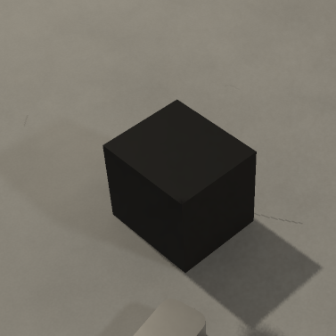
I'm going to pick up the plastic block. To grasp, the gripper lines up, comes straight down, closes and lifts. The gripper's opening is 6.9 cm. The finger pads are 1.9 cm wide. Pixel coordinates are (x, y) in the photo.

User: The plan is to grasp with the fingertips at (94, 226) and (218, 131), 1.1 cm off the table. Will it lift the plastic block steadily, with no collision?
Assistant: Yes.
